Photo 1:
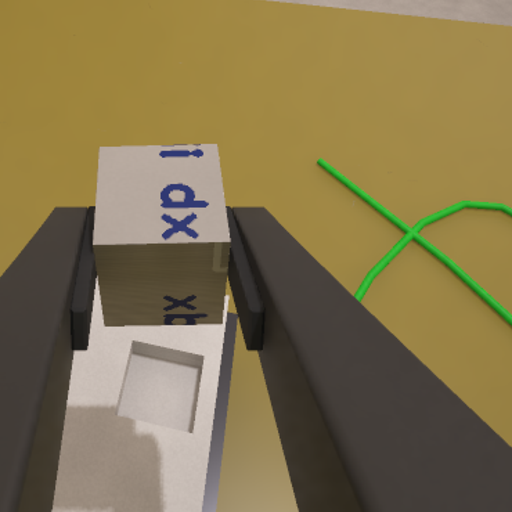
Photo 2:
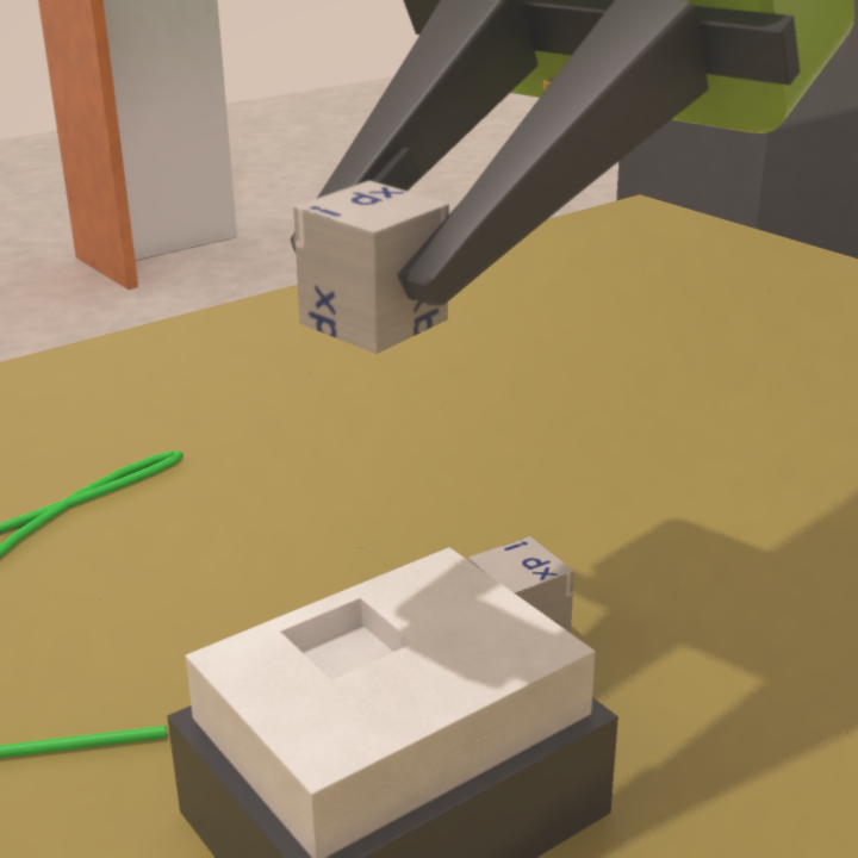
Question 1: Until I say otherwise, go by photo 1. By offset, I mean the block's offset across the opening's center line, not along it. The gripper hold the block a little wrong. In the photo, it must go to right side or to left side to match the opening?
Right side
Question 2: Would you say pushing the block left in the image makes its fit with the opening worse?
Yes
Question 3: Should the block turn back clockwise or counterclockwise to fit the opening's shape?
clockwise
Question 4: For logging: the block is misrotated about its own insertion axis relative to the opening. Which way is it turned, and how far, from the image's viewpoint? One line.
counterclockwise 13 degrees
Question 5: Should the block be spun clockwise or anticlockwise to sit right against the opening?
clockwise
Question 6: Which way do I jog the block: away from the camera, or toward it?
away
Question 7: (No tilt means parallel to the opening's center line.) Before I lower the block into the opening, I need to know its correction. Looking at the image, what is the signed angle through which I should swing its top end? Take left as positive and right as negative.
-2°
